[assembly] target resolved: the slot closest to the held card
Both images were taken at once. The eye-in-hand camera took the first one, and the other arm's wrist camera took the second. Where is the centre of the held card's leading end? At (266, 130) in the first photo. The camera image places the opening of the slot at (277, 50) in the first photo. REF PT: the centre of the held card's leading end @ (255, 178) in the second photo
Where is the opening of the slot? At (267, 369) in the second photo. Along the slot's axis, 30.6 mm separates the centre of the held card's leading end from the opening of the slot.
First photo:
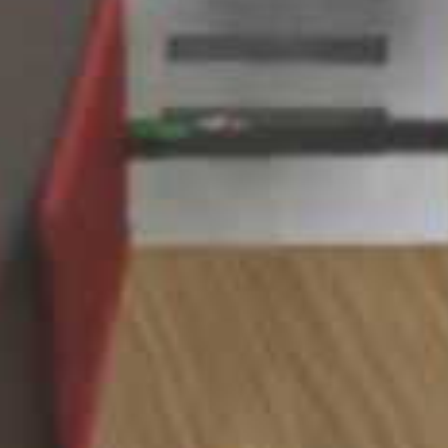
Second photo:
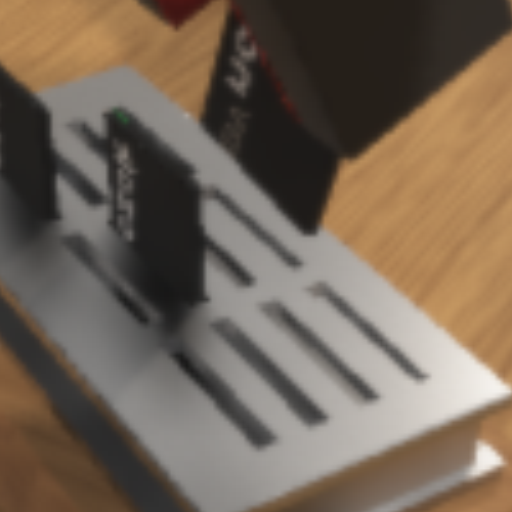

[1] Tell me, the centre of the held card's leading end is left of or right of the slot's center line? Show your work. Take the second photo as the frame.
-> Leading end at (255, 178), slot at (267, 369)
Gap along the axis ≈ 30.6 mm
Pushed straight in, it lands at (256, 374)
Its miss has a component of 11.4 px left
Scale that way ≈ 7.57 px/mm
Offset = 11.4 / 7.57 = 1.5 mm
Answer: Left
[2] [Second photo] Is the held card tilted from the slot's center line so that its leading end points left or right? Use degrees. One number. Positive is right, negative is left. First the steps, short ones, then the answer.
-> Leading end at (255, 178)
10 mm back along its center line: (275, 108)
If it were straight, that would be at (255, 105)
The difference has a component of 20.5 px right
At about 8.63 px/mm, that's 20.5 / 8.63 = 2.4 mm
Its tail end leans asin(2.4 / 10) = 14° that way, so its leading end points left
Answer: -14
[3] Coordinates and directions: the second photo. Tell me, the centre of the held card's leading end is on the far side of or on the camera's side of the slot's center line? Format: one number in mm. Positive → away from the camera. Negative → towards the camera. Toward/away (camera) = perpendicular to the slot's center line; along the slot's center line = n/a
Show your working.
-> Leading end at (255, 178), slot at (267, 369)
Gap along the axis ≈ 30.6 mm
Pushed straight in, it lands at (256, 374)
Its miss has a component of 4.4 px towards the camera
Scale that way ≈ 4.83 px/mm
Offset = 4.4 / 4.83 = 0.9 mm
Answer: -0.9
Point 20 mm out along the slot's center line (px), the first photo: (271, 86)
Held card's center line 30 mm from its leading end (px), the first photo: (311, 139)
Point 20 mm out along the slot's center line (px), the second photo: (268, 245)
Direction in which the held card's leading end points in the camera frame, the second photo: [-0.18, 0.69, 0.70]
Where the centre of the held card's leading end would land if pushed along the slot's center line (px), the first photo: (276, 66)
